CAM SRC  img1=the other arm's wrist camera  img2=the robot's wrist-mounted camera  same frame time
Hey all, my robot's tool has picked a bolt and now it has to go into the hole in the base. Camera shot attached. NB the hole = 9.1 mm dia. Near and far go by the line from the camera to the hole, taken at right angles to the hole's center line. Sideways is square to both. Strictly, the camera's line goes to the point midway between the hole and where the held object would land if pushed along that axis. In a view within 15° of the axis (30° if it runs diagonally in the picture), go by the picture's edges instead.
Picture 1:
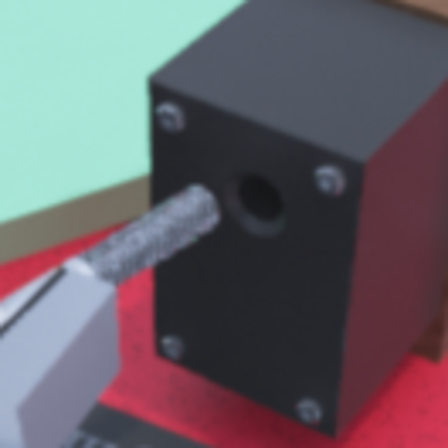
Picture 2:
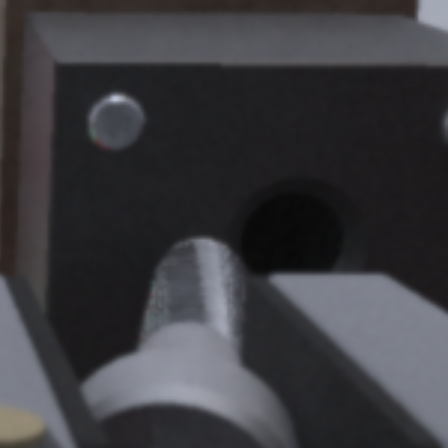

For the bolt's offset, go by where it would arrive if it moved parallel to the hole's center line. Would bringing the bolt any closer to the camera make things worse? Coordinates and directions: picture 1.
No
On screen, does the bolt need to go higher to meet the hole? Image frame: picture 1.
No
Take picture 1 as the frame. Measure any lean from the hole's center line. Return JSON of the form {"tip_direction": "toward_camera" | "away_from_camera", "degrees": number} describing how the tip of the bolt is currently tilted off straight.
{"tip_direction": "toward_camera", "degrees": 6.7}
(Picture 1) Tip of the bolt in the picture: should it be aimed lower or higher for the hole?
higher
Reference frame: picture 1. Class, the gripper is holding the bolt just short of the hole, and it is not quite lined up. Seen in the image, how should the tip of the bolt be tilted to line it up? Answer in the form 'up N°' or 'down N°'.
up 9.1°
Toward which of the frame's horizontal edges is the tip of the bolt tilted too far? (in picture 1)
Toward the bottom edge
